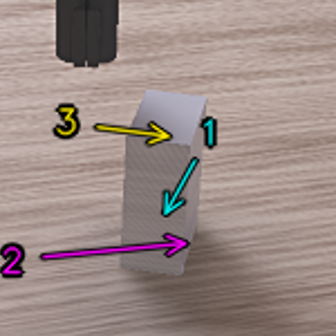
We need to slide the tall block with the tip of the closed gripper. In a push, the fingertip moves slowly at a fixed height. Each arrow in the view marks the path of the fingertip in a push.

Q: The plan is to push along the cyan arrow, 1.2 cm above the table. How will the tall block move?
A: It slides along with almost no turn.
